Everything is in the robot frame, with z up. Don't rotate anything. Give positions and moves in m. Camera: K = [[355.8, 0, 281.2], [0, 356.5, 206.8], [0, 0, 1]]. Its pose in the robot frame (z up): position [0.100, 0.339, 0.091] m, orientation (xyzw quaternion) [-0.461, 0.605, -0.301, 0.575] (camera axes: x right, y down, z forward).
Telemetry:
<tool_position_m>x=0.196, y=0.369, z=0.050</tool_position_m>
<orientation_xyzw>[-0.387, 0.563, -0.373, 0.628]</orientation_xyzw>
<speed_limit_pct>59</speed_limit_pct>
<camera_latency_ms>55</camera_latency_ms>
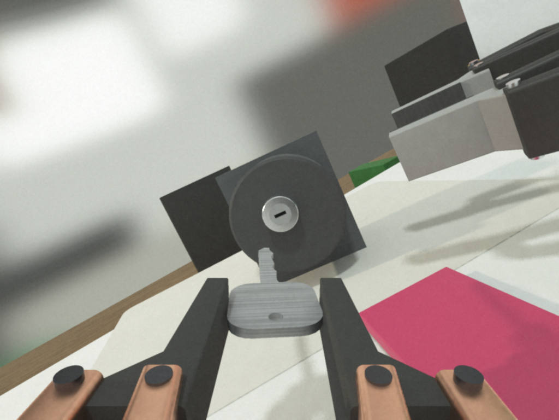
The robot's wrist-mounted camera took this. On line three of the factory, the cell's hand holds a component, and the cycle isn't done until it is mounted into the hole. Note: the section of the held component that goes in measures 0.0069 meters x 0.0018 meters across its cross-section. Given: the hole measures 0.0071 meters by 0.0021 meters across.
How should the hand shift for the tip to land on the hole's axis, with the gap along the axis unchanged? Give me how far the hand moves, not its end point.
x=0.000, y=-0.004, z=0.001
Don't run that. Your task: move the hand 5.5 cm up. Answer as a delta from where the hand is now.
x=0.000, y=0.000, z=0.055
